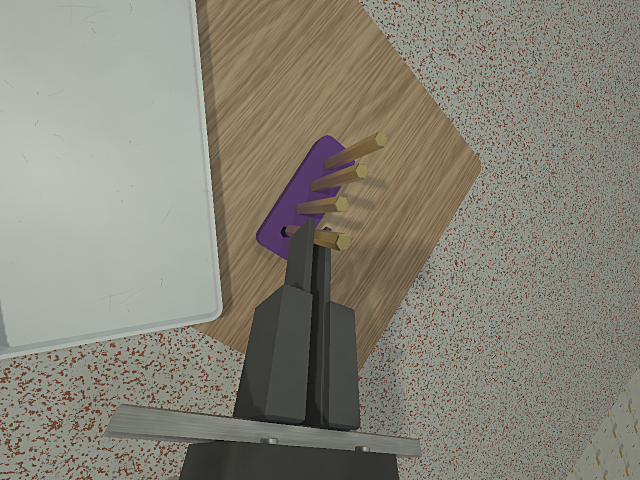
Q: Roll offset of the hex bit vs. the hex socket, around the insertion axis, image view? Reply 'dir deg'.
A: ccw 8
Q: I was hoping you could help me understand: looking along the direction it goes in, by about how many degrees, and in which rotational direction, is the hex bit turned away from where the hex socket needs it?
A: 8° counterclockwise
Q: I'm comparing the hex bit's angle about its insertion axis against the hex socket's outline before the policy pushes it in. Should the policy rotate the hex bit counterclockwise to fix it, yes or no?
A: No.
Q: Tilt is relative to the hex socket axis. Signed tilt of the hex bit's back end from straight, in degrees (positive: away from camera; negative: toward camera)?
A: +3°
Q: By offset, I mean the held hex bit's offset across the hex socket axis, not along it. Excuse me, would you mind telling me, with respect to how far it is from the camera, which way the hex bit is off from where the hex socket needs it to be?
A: Too far from the camera
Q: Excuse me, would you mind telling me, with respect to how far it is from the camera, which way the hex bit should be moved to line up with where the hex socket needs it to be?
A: Nearer the camera
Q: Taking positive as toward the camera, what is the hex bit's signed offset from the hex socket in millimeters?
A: -2.2 mm
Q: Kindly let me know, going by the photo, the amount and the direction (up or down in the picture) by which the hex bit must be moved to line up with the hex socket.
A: Down, 1.7 mm
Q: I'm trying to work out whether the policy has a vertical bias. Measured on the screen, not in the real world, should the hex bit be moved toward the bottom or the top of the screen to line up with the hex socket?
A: Bottom
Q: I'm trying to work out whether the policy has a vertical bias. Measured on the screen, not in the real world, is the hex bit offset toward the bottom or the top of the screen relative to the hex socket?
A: Top
